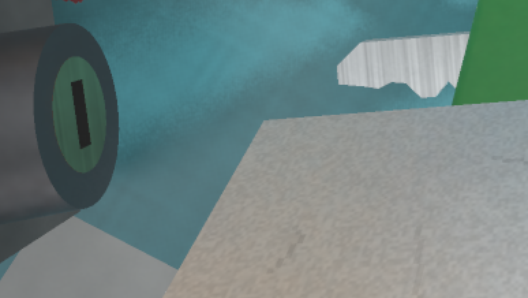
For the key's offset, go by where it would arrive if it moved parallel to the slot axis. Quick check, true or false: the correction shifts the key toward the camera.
False

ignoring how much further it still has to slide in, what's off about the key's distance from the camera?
it's too close

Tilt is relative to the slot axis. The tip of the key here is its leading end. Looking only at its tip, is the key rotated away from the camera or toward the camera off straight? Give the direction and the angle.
Away from the camera, 13.1°

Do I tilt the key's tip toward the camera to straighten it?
Yes.

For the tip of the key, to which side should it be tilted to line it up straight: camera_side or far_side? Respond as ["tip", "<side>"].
["tip", "camera_side"]

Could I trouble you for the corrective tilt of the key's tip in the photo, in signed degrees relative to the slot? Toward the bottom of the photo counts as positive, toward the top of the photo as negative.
+5.0°
